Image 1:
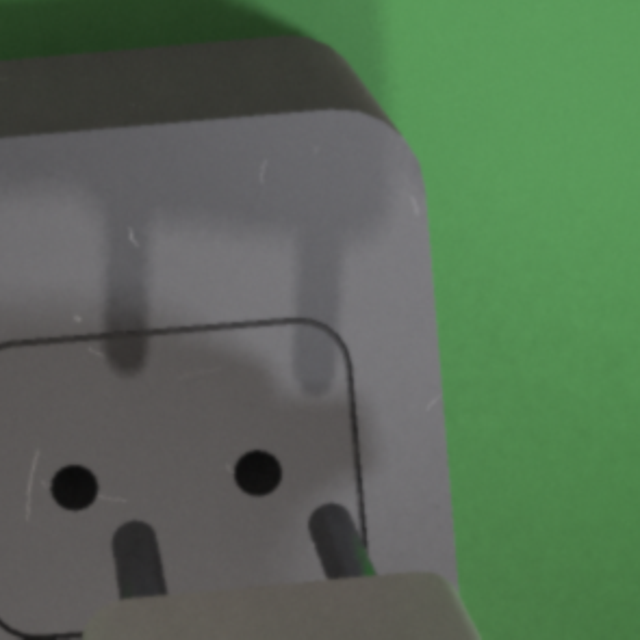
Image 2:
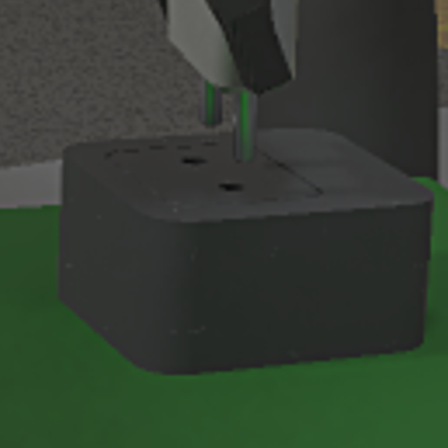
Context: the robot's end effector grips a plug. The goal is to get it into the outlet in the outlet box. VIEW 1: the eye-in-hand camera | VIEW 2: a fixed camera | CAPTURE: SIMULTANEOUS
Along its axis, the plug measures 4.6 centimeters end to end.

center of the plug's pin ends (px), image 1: (231, 529)
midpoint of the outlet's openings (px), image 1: (166, 480)
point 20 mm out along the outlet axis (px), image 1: (177, 625)
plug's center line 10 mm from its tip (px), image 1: (255, 609)
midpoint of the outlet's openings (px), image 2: (212, 173)
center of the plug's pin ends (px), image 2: (226, 141)
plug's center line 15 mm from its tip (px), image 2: (229, 68)
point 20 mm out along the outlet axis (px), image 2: (217, 74)
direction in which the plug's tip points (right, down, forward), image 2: [-0.07, 0.94, 0.34]
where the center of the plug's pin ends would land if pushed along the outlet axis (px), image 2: (224, 182)
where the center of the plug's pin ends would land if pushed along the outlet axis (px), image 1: (223, 476)
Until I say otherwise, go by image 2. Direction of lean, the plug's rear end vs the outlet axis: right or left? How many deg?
left, 1 degree
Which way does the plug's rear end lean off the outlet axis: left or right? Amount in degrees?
left, 1 degree
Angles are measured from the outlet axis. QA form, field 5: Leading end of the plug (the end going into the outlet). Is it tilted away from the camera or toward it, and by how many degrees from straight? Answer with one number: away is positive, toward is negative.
6°
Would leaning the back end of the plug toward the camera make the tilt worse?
Yes
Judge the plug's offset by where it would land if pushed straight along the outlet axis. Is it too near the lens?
Yes
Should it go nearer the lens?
No
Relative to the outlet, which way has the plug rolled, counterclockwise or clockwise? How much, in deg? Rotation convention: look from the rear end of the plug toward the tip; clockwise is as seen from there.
clockwise, 3 degrees
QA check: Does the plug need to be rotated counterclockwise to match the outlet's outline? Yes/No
Yes
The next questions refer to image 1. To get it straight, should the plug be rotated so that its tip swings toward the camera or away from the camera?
Away from the camera
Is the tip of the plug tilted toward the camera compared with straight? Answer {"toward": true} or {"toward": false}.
{"toward": true}
